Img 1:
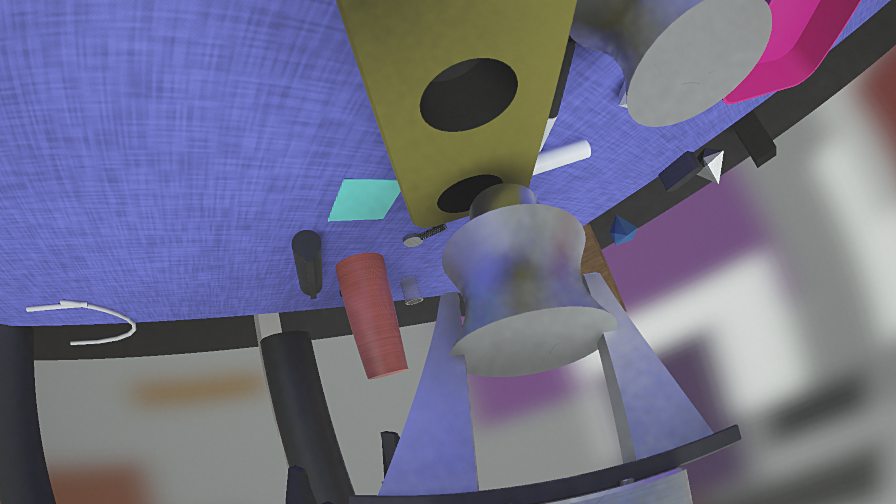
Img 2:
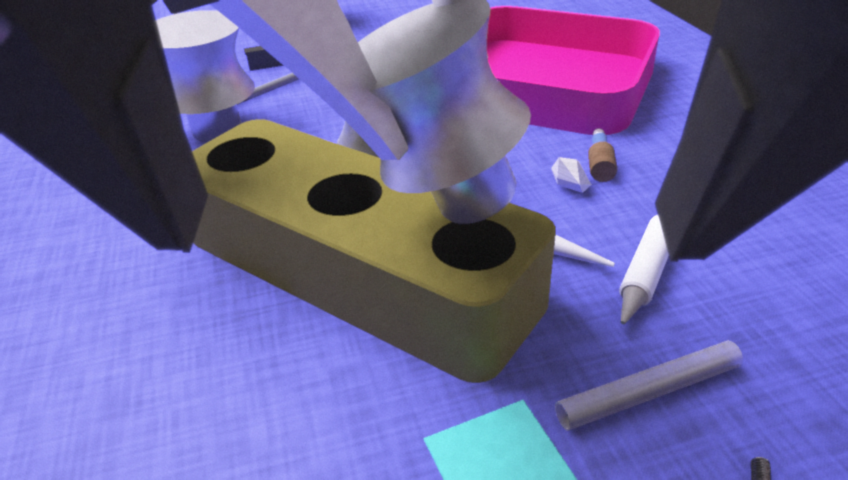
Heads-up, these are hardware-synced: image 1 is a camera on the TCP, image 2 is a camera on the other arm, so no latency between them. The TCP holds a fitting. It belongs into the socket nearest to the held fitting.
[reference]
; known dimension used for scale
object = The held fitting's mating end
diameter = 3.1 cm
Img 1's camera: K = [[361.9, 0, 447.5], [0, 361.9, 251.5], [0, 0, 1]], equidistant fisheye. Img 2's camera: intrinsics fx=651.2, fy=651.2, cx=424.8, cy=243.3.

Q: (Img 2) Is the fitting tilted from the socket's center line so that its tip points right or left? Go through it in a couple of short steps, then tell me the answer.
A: Tip at (479, 197)
50 mm back along its center line: (426, 85)
If it were straight, that would be at (480, 74)
The difference has a component of 54.6 px left
At about 2.98 px/mm, that's 54.6 / 2.98 = 18.3 mm
Its back end leans asin(18.3 / 50) = 21° that way, so its tip points right
Final answer: Right
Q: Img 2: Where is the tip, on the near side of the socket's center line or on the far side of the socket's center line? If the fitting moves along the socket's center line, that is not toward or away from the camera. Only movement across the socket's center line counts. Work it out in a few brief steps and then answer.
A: Img 2: tip at (479, 197), socket at (473, 243)
Img 1: tip at (503, 207), socket at (470, 194)
Let g be the gap along the axis, d the offset away from img 2's camera, and s the offset to the right in img 2
s ≈ 2.1 mm
In img 2 it looks 17.3 mm out along the axis: 0.78 g + 0.63 d = 17.3
In img 1 it looks 11.6 mm across the axis (right is positive): 0.93 d + 0.36 s = 11.6
Solving: g = 12.8 mm, d = 11.7 mm
Final answer: Far side
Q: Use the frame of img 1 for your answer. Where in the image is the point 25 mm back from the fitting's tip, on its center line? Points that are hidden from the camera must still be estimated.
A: (514, 252)
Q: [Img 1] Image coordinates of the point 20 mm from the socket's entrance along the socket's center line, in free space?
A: (485, 233)
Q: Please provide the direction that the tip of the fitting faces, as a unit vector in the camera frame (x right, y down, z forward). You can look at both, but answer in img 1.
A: [-0.07, -0.79, 0.61]
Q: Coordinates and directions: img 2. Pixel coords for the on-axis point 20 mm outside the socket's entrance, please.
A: (473, 200)
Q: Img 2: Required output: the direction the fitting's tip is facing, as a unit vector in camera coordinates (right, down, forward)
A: [0.40, 0.72, 0.56]
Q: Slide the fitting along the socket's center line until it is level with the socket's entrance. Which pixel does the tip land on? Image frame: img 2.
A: (479, 224)
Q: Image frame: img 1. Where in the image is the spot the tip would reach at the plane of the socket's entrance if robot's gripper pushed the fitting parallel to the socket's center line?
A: (493, 183)
